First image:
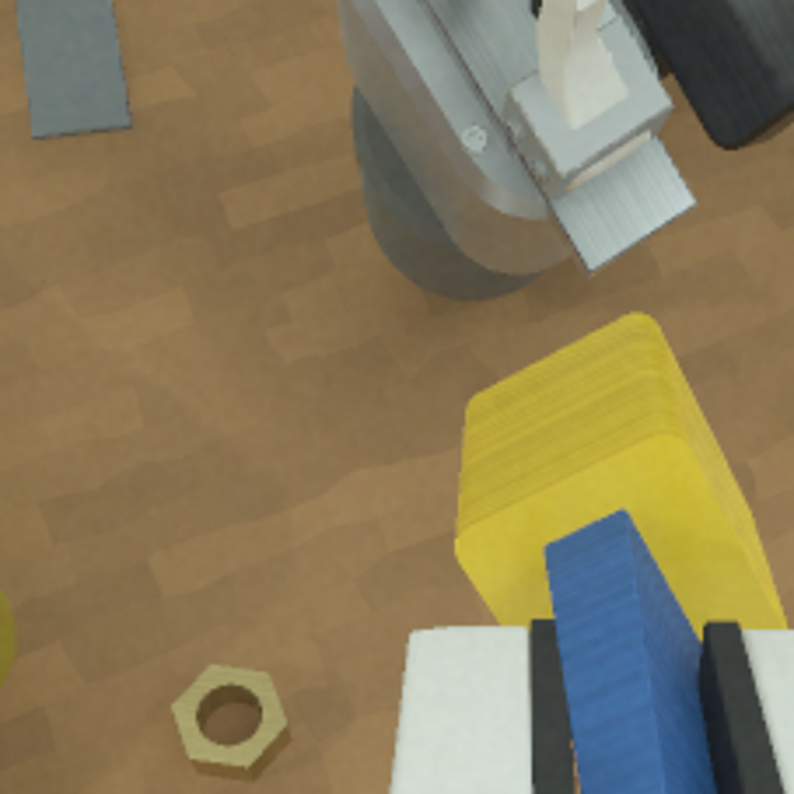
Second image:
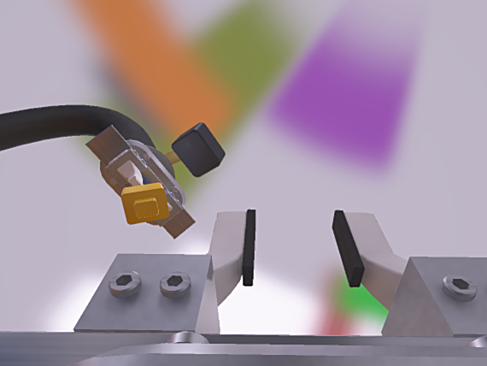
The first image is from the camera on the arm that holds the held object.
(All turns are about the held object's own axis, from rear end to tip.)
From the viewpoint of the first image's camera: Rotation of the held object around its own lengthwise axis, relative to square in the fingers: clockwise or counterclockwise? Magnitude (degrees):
30 degrees counterclockwise
